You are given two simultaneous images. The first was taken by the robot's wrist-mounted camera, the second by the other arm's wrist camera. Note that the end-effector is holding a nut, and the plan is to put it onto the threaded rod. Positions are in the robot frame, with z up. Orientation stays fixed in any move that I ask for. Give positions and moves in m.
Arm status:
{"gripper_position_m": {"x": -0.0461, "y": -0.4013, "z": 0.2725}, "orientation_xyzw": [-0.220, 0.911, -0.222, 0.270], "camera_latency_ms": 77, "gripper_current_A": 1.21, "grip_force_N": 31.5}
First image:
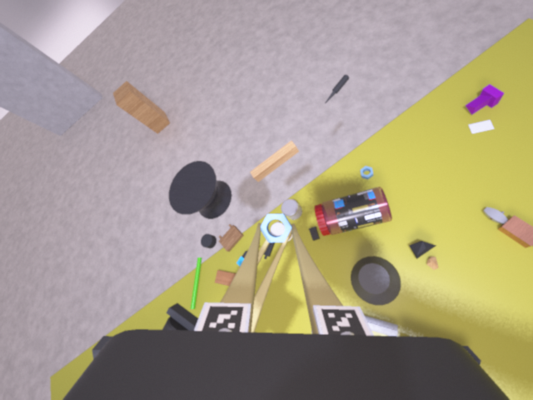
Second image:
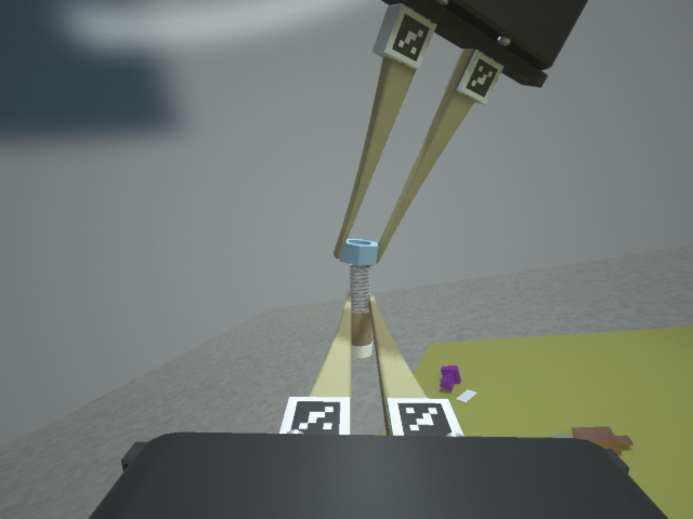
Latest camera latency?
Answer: 77 ms
